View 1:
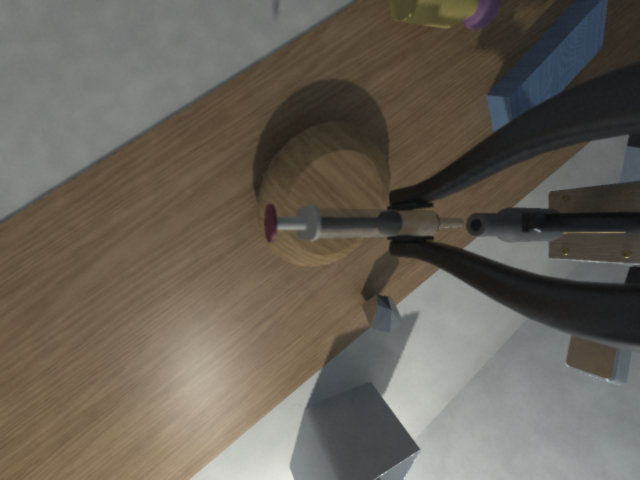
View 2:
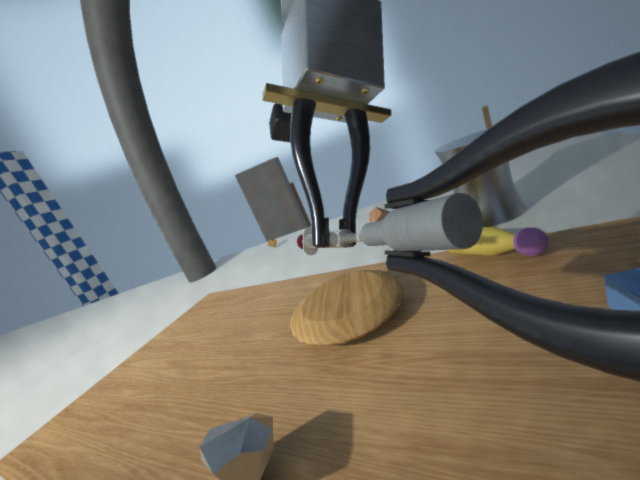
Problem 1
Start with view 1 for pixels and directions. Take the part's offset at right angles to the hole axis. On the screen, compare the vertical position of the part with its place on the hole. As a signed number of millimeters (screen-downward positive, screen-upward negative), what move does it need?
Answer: +1 mm

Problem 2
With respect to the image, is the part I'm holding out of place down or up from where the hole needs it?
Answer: up

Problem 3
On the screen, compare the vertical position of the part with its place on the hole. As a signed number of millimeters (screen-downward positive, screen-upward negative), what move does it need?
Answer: +1 mm

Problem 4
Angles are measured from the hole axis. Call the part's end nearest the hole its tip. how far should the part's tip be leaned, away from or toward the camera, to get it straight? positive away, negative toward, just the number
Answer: -2°

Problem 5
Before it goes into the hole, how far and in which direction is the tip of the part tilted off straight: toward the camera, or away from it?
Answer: 2° away from the camera
